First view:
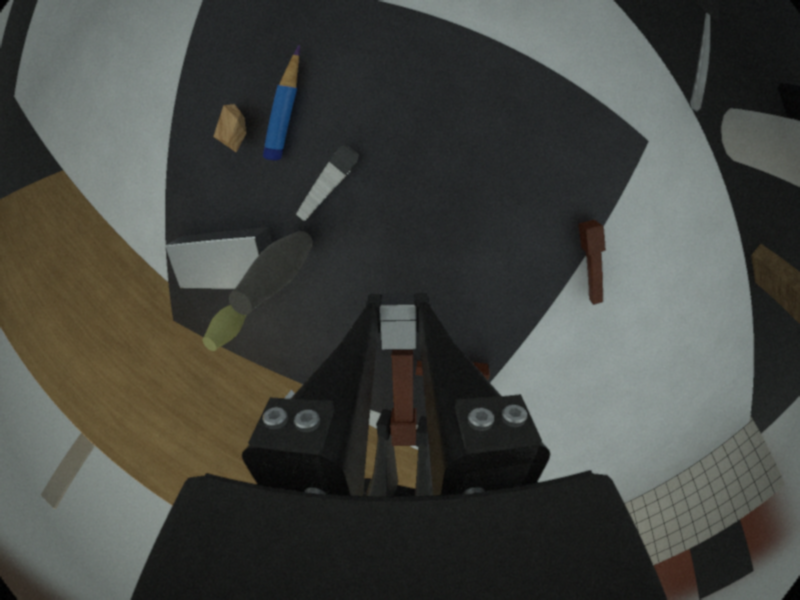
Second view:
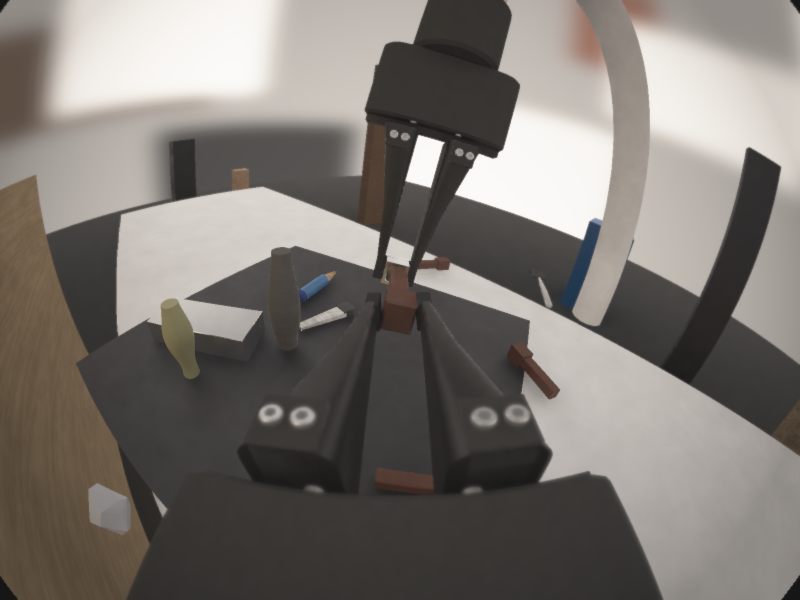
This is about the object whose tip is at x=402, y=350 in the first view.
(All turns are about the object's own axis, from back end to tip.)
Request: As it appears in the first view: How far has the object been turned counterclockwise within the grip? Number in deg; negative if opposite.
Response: 14

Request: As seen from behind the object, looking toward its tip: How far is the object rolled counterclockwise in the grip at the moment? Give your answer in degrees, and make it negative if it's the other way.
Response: -14

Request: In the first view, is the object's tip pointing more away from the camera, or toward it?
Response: Toward

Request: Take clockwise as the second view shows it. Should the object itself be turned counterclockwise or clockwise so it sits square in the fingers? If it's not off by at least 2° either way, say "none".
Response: Counterclockwise
